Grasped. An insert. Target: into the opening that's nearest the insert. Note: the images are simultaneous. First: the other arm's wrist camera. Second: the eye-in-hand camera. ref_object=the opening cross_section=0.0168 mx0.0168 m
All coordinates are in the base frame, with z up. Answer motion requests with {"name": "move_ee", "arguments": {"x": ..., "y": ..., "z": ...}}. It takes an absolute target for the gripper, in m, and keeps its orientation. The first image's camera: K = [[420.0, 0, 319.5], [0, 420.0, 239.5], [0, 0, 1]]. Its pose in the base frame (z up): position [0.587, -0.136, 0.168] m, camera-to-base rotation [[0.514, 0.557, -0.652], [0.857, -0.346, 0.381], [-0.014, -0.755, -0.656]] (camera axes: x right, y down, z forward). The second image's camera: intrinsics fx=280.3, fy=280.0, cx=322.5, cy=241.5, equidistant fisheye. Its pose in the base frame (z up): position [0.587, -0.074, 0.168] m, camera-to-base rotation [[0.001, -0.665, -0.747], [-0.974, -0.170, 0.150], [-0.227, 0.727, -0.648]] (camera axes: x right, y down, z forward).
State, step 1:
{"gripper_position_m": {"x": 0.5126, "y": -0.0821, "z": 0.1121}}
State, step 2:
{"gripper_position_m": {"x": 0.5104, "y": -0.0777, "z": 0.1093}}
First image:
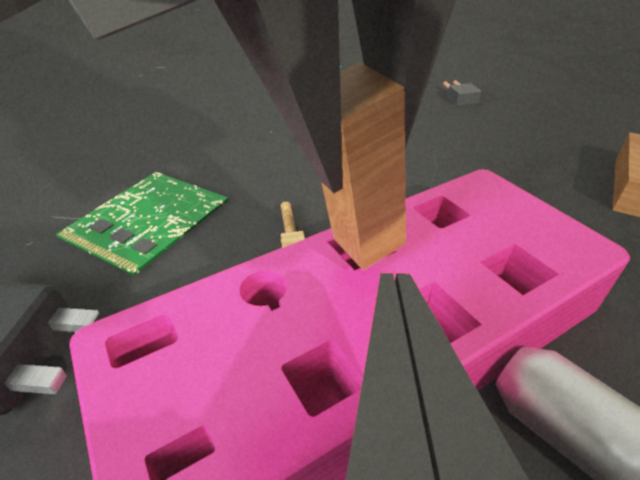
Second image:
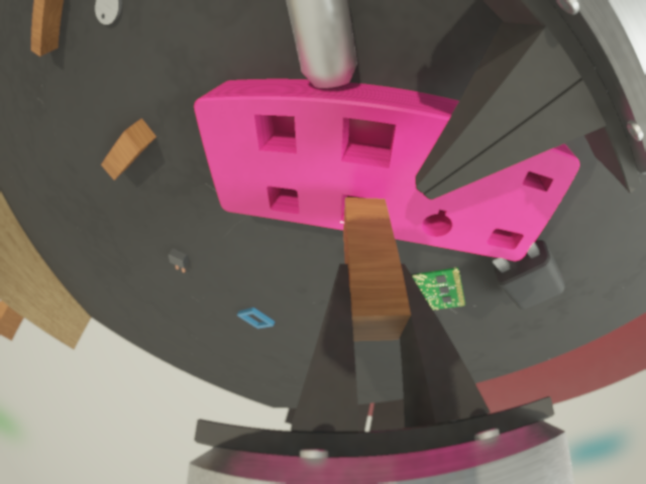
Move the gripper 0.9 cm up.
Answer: {"name": "move_ee", "arguments": {"x": 0.5104, "y": -0.0777, "z": 0.1183}}
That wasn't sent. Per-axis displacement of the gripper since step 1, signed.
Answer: {"x": -0.0022, "y": 0.0044, "z": -0.0028}
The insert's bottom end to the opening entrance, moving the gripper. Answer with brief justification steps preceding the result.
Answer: Now at {"x": 0.5104, "y": -0.0777, "z": 0.1093}
Move by {"x": -0.0069, "y": 0.0022, "z": -0.0085}
x: 0.5104 - 0.0069 = 0.5035
y: -0.0777 + 0.0022 = -0.0755
z: 0.1093 - 0.0085 = 0.1008
Answer: {"name": "move_ee", "arguments": {"x": 0.5035, "y": -0.0755, "z": 0.1008}}
